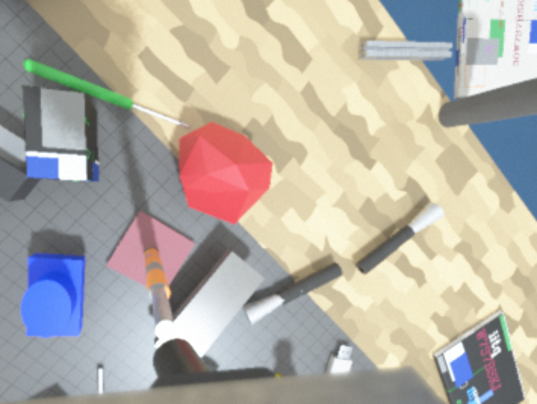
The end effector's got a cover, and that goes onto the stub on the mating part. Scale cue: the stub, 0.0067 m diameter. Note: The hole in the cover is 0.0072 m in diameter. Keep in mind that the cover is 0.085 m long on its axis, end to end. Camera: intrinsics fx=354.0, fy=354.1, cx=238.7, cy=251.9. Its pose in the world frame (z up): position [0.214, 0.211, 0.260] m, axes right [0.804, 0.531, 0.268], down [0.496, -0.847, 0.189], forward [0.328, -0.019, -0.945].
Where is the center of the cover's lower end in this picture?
(173, 357)
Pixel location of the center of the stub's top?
(165, 330)
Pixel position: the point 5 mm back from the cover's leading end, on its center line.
(178, 365)
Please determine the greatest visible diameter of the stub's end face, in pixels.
20 px
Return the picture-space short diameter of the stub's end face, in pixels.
18 px
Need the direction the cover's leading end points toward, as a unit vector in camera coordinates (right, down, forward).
[-0.41, -0.17, 0.89]
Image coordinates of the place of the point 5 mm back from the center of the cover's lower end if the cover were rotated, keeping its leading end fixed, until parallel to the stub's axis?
(175, 365)
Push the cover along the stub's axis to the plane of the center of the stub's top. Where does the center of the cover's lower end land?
(168, 332)
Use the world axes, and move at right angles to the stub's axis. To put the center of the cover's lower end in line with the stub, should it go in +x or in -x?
-x
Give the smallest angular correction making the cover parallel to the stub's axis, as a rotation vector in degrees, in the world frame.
[5, -7, 0]
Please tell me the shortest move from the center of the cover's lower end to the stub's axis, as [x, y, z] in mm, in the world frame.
[-1.4, 0.1, 0.0]
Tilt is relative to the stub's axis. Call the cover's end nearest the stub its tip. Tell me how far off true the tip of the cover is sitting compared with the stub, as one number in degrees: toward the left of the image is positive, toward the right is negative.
9°
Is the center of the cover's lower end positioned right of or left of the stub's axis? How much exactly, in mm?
Right, 1 mm
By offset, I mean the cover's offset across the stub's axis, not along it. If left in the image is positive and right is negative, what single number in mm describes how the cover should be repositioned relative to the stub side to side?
+1 mm
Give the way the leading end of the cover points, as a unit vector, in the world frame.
[-0.12, -0.09, -0.99]
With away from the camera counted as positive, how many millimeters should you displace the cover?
-1 mm
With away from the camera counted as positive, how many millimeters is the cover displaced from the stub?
1 mm
